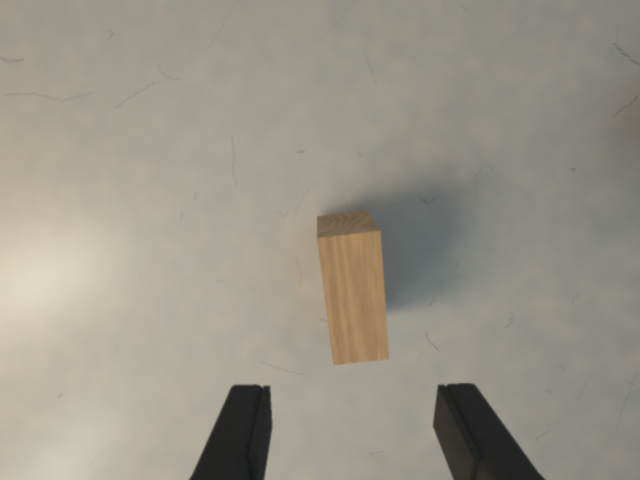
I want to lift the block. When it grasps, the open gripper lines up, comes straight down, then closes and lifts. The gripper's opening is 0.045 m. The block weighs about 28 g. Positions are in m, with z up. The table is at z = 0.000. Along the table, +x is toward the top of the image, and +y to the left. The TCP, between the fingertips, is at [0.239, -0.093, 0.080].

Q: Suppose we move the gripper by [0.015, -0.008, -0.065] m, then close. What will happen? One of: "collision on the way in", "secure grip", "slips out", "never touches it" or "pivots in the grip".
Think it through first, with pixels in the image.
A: Open fingertips: [307, 266] and [408, 266]
Their height above the table: 0.015 m
Way in: clear.
The fingers overlap it by 0.019 m from their tips.
Width at the pads: 0.023 m
Once gripped, the pads press on it head-on.
Weight: about 28 g
Center of mass: [351, 283], 0.008 m horizontally from the middle of where it's gripped
The pads can hold that.
Answer: secure grip

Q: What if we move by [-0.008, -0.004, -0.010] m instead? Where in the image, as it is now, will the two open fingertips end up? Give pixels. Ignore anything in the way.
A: [288, 402] and [433, 402]

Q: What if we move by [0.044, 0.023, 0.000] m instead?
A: [168, 256] and [358, 255]

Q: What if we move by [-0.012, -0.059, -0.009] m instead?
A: [466, 414] and [609, 413]
